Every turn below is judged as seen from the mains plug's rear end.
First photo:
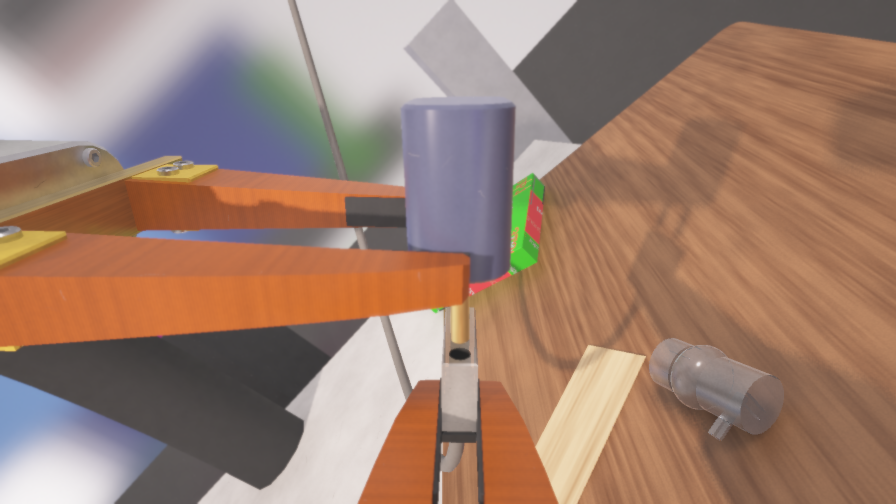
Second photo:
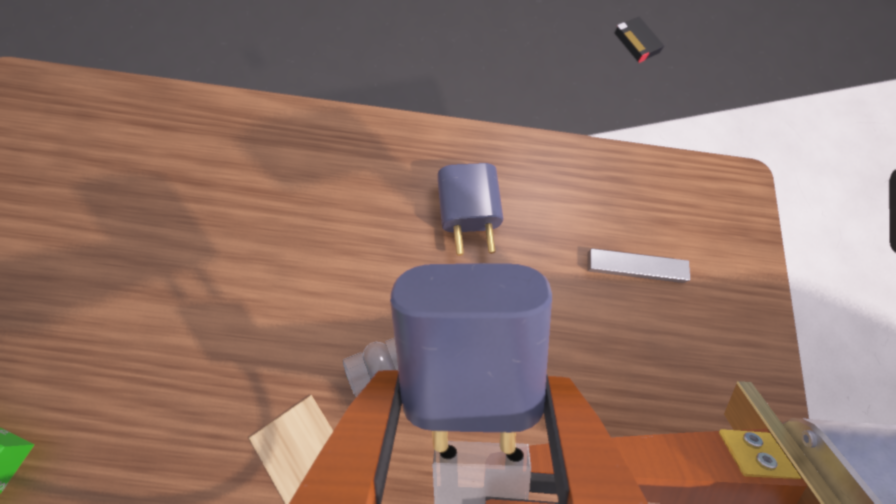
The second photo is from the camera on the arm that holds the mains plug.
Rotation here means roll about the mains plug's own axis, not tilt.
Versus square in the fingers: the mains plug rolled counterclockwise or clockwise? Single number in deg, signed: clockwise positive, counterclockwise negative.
0
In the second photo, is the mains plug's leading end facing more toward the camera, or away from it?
Away
